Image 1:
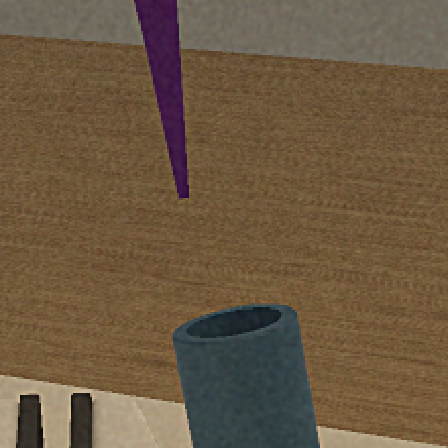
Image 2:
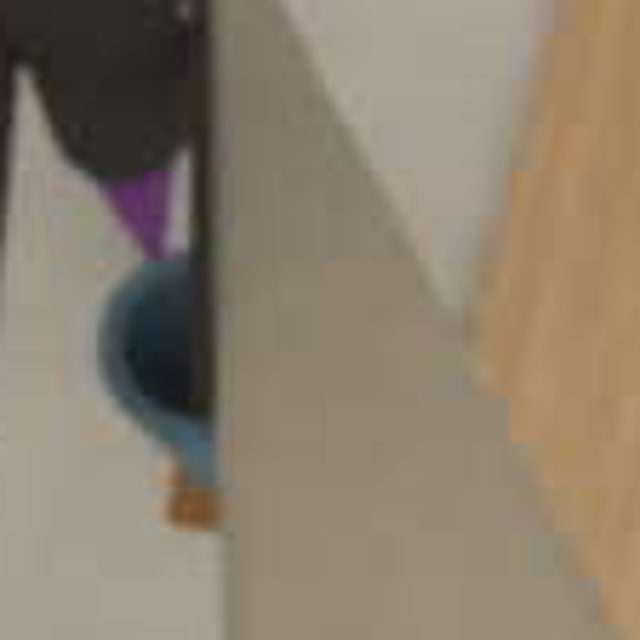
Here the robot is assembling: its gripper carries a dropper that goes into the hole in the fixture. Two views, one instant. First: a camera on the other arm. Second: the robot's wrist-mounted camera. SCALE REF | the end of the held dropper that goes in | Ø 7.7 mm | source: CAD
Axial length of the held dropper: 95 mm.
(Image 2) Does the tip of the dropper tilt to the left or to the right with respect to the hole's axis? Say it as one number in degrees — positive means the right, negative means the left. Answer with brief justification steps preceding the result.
Tip at (155, 257)
50 mm back along its center line: (109, 58)
If it were straight, that would be at (29, 53)
The difference has a component of 79.7 px to the right
At about 17.59 px/mm, that's 79.7 / 17.59 = 4.5 mm
Its rear end leans asin(4.5 / 50) = 5° that way, so its tip points to the left
So: -5
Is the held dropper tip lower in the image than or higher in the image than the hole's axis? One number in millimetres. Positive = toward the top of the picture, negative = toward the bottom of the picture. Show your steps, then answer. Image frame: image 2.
Tip at (155, 257), hole at (194, 342)
Gap along the axis ≈ 18.7 mm
Pushed straight in, it lands at (184, 303)
Its miss has a component of 39.2 px toward the top of the picture
Scale that way ≈ 10.64 px/mm
Offset = 39.2 / 10.64 = 3.7 mm
So: 3.7
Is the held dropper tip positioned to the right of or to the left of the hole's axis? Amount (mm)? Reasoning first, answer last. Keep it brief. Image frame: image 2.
Tip at (155, 257), hole at (194, 342)
Gap along the axis ≈ 18.7 mm
Pushed straight in, it lands at (184, 303)
Its miss has a component of 10.7 px to the left
Scale that way ≈ 10.8 px/mm
Offset = 10.7 / 10.8 = 1.0 mm
So: 1.0 mm left
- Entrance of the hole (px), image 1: (234, 322)
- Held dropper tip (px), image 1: (184, 197)
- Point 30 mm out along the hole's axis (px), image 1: (196, 110)
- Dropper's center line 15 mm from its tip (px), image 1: (168, 86)
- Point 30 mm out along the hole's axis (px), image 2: (146, 269)
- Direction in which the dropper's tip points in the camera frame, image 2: [0.02, 0.29, 0.96]
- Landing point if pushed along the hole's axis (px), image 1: (208, 326)
